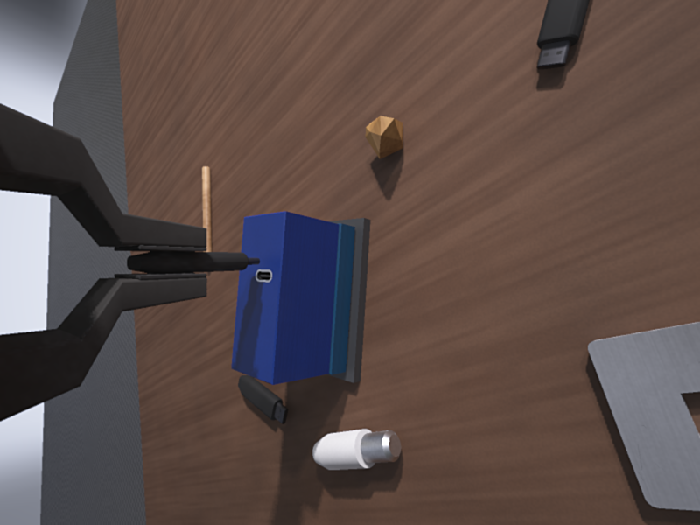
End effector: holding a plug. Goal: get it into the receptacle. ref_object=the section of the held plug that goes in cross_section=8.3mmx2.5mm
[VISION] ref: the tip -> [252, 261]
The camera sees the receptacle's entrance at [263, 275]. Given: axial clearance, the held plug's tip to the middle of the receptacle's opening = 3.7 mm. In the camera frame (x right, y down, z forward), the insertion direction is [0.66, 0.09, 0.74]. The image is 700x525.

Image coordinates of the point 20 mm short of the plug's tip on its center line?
[205, 262]
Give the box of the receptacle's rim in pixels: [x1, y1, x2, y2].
[256, 271, 271, 280]
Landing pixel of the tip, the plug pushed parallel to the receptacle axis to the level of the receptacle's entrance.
[260, 262]
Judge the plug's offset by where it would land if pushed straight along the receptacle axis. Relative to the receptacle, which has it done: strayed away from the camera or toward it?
away
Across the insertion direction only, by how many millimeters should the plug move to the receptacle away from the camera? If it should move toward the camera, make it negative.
-2.7 mm
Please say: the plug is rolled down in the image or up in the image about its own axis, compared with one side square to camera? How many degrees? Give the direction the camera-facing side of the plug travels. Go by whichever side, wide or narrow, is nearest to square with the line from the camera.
0°
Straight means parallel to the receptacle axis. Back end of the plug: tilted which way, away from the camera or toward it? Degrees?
Toward the camera, 11°
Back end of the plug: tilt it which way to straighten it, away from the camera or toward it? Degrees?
Away from the camera, 11°
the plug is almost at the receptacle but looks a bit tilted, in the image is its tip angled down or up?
its tip is angled up.
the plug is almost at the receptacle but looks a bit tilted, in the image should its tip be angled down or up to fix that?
its tip should be angled down.
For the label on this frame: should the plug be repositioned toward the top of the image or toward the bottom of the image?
Bottom
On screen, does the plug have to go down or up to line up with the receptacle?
Down
